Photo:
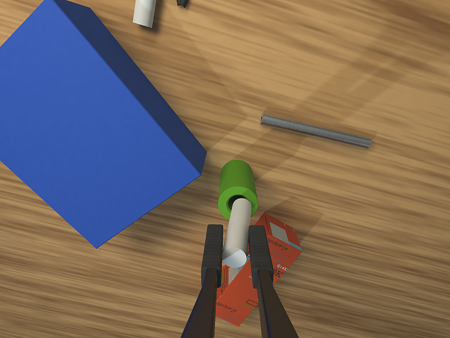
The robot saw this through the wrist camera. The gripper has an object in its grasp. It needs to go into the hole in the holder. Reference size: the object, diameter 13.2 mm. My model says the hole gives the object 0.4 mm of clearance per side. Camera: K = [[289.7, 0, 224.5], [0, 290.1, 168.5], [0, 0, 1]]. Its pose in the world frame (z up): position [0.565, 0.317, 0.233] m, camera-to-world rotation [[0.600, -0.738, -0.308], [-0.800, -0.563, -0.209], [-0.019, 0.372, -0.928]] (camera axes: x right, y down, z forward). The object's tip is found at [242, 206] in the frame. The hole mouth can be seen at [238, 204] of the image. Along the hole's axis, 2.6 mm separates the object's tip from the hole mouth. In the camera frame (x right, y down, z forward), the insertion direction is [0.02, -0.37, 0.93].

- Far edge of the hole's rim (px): [238, 213]
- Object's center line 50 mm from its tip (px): [234, 253]
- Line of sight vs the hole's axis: 29°
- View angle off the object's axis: 30°
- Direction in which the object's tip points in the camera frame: [0.13, -0.38, 0.91]
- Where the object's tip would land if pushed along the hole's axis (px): [241, 204]
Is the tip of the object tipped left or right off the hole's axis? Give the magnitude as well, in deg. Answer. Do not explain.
Right, 7°
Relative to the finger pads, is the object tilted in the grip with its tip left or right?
Right
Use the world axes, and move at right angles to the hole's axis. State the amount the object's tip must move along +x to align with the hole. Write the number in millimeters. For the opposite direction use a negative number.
-2
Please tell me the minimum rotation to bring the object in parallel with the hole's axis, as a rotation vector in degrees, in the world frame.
[5, 5, 0]
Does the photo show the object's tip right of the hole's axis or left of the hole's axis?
Right
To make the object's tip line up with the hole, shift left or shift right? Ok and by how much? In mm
Left, 3 mm
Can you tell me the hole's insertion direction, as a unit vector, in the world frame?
[0.00, 0.00, -1.00]
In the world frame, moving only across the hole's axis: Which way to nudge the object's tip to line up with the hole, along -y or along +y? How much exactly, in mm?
+y, 2 mm
